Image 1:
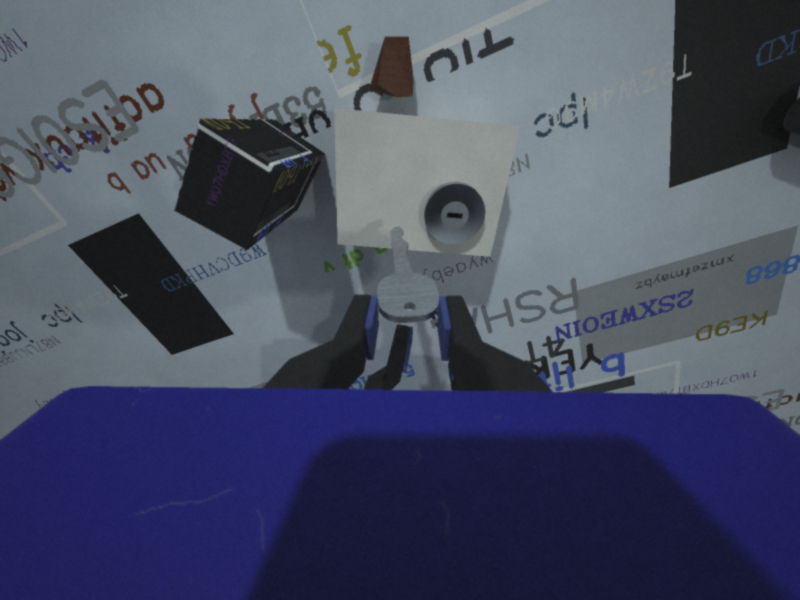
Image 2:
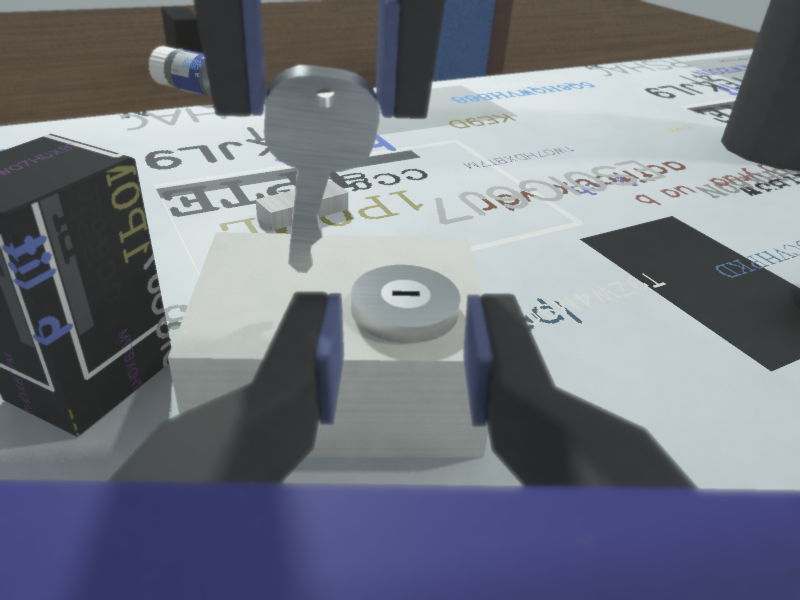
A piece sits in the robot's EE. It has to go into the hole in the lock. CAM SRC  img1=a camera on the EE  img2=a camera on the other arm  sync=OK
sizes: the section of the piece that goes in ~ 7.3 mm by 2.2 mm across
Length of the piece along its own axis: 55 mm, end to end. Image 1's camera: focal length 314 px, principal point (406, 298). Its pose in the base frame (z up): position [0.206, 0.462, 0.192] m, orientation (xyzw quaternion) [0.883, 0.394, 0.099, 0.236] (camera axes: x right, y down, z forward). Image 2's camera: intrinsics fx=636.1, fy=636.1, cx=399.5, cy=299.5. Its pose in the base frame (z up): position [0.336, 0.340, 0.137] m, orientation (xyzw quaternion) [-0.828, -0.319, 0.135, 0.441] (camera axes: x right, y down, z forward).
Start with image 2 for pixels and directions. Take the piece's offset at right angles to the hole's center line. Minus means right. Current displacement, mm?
26.8 mm
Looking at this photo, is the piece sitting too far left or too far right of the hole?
It's sitting too far left.
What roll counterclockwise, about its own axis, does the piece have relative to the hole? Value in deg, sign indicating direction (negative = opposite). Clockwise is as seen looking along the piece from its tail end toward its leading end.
+4
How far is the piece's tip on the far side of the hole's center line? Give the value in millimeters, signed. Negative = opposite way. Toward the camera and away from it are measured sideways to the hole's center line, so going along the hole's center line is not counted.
-5.7
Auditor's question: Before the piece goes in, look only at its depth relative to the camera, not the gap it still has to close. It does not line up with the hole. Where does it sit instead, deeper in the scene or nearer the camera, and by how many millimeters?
Nearer the camera, 5.7 mm
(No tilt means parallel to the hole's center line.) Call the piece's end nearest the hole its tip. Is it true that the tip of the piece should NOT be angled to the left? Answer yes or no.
yes
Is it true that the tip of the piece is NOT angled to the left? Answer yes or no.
no
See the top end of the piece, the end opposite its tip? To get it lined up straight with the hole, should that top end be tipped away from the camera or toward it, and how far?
Away from the camera, 16 degrees.
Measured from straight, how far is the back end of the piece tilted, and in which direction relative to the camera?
16°, toward the camera
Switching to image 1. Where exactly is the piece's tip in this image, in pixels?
(397, 228)
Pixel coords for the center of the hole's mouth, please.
(454, 215)
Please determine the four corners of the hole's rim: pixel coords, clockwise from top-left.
(447, 212), (462, 213), (462, 218), (446, 217)
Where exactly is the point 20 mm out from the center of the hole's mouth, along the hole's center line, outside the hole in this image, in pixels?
(460, 227)
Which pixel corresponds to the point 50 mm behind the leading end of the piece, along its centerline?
(409, 308)
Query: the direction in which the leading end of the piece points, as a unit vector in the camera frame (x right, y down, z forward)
[-0.10, -0.71, 0.69]
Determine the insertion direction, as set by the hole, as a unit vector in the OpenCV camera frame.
[0.01, -0.49, 0.87]
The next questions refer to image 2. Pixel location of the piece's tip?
(302, 269)
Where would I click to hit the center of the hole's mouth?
(405, 293)
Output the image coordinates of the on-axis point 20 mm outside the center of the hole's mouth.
(411, 227)
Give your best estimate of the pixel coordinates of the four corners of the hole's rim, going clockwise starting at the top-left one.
(391, 290), (419, 291), (420, 296), (392, 296)
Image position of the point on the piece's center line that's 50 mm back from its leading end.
(324, 95)
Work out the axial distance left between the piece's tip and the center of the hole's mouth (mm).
10.6 mm
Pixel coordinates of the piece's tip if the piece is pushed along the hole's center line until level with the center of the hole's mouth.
(303, 304)
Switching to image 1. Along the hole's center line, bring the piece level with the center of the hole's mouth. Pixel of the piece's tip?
(398, 222)
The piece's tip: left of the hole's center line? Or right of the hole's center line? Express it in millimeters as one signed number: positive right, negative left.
-27.3
